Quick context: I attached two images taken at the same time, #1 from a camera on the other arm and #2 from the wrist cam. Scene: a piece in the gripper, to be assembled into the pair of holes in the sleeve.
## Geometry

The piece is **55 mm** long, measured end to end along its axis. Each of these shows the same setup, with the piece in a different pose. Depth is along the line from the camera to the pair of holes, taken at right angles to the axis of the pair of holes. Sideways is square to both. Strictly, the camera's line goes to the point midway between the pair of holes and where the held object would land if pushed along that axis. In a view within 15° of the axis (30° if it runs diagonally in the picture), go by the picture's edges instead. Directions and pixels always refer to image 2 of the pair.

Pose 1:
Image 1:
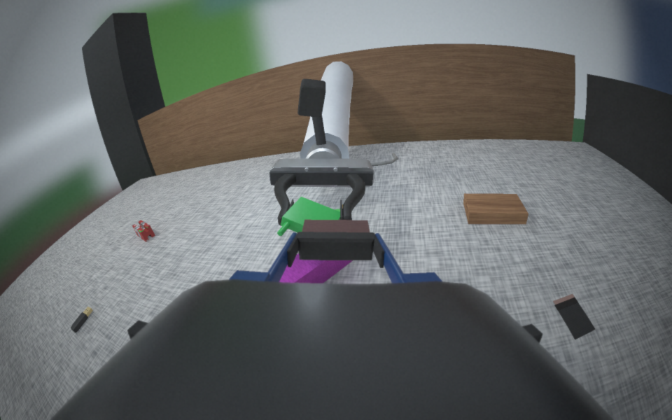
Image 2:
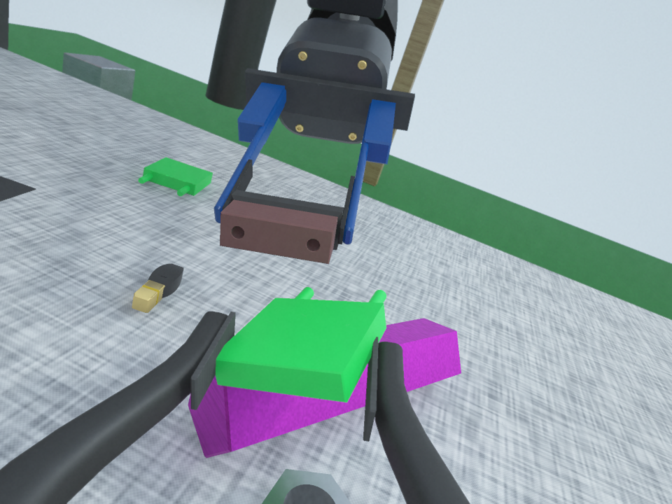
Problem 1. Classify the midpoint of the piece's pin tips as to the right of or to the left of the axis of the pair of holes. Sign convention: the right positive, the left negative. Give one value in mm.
31.2
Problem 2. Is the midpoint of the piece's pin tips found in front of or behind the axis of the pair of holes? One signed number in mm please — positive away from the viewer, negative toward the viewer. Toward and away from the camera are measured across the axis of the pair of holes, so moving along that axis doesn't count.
9.1
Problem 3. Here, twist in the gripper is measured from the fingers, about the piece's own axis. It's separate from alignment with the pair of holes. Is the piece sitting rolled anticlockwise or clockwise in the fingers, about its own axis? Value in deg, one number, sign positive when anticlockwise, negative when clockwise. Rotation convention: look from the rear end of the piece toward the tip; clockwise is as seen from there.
16.0
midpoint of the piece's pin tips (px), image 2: [343, 293]
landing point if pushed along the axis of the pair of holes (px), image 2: [345, 287]

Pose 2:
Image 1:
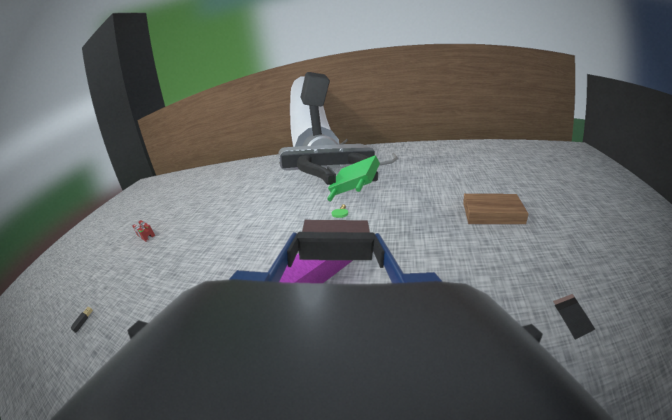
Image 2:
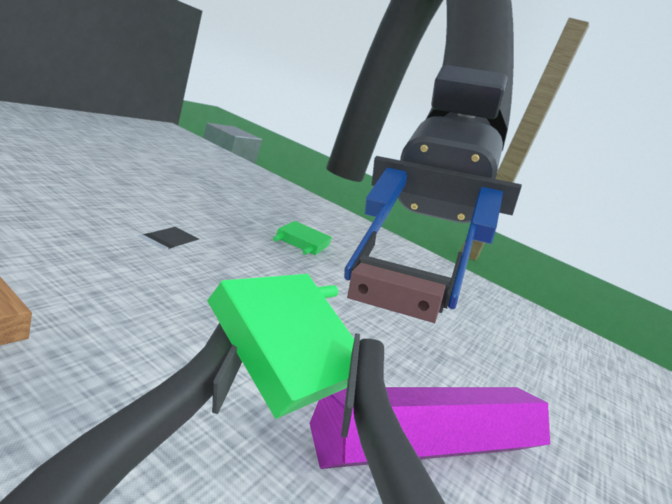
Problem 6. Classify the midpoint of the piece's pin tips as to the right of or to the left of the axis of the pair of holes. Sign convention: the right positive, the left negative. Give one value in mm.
-4.7
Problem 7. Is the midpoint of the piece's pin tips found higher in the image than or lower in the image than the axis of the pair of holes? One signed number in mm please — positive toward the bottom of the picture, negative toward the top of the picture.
-5.8
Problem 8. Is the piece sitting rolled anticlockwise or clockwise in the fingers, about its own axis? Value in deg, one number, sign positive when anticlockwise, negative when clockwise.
-35.6
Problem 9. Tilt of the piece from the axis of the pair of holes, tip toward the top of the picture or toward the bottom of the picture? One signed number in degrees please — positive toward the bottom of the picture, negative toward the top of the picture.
11.5
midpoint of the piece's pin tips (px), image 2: [355, 320]
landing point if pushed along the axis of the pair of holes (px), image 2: [382, 284]

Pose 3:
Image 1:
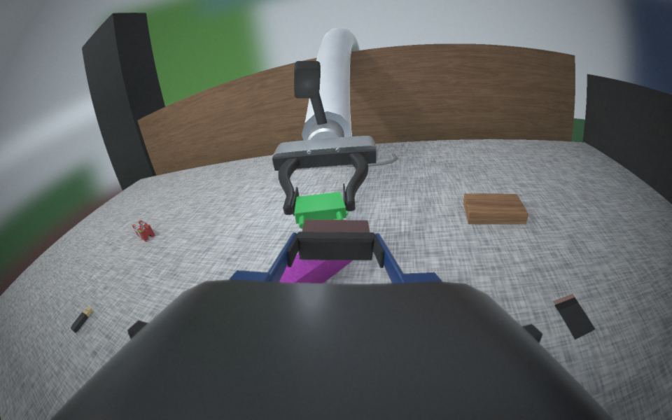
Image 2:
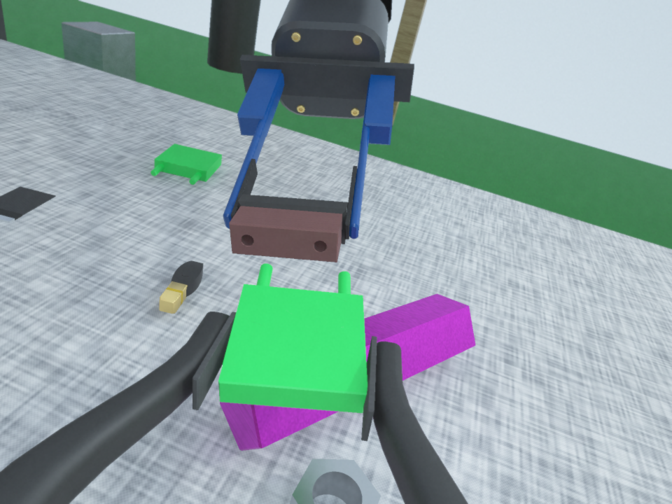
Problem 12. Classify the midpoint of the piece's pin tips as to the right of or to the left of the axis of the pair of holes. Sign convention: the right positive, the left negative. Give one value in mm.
11.4
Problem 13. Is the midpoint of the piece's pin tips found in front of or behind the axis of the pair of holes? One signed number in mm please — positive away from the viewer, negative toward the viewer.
0.6
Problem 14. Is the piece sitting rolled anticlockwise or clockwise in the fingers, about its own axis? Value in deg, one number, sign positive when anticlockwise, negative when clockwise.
-0.4
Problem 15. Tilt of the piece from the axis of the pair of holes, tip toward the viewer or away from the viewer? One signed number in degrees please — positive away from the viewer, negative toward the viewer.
-4.1
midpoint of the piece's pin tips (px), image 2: [305, 271]
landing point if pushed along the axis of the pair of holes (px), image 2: [310, 254]

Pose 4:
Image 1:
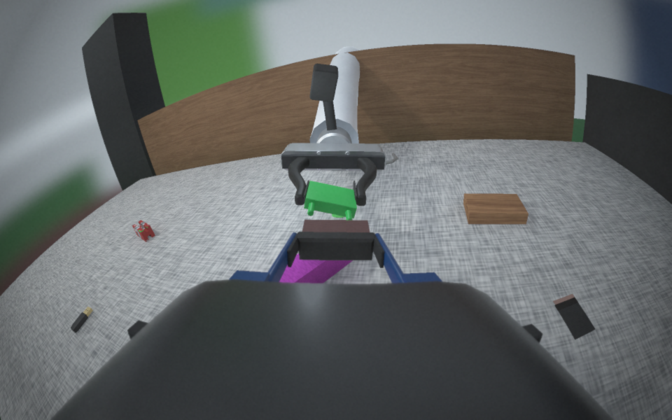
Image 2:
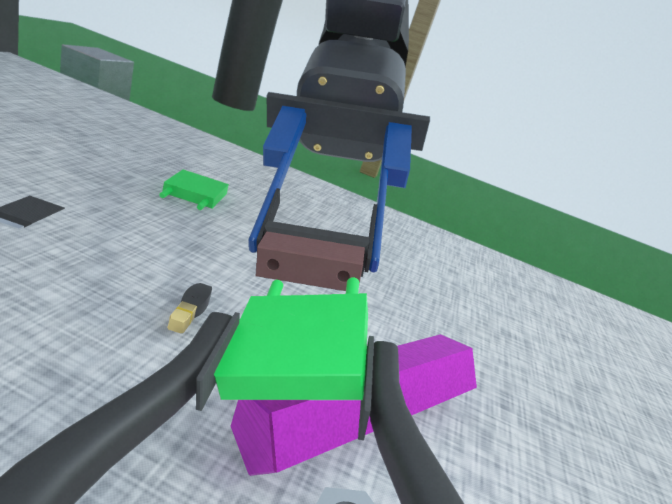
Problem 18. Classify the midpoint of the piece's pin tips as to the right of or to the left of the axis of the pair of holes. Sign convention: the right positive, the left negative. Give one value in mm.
4.1
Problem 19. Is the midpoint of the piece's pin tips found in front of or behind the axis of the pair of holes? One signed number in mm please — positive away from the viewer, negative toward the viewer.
-2.2
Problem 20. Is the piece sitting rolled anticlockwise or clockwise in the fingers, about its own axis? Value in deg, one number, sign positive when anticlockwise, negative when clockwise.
12.4
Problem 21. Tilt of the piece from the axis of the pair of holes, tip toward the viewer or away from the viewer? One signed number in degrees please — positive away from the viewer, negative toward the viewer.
-2.1
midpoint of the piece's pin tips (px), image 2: [315, 283]
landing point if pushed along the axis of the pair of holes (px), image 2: [319, 268]

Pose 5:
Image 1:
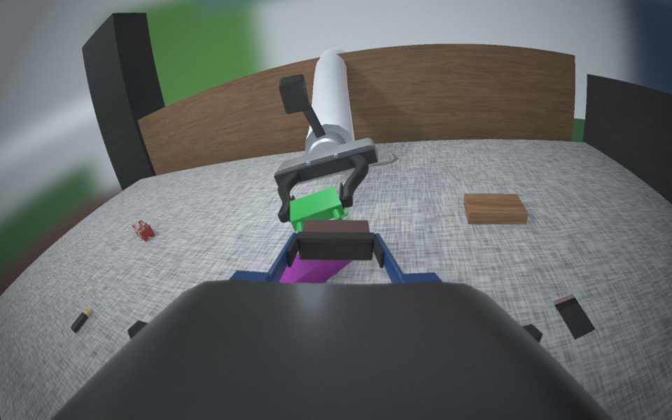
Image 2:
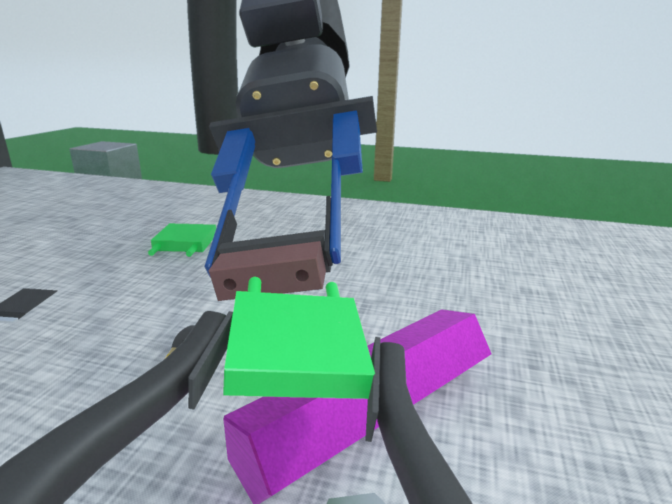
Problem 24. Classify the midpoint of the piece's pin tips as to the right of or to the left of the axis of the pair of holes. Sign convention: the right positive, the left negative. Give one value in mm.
10.5
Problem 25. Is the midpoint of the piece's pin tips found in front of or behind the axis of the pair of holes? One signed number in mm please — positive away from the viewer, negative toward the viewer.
-4.4
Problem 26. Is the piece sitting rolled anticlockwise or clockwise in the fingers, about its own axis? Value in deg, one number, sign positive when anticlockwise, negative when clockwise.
-0.1
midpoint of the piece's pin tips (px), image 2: [293, 283]
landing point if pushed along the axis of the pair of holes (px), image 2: [294, 280]
